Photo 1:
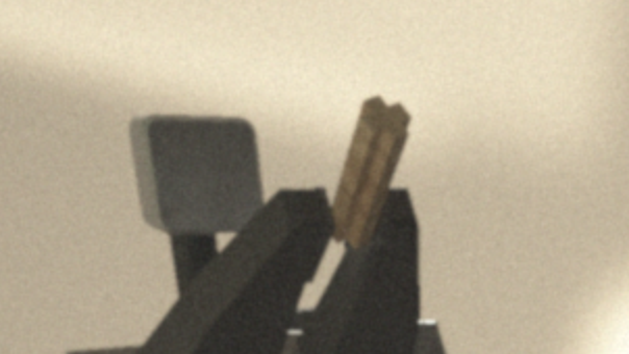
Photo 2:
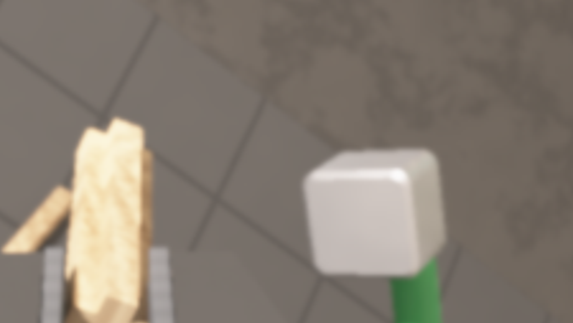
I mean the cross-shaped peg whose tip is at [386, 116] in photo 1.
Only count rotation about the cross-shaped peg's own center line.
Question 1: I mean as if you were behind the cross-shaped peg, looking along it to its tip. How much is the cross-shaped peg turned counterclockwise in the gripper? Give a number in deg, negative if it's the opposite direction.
-22
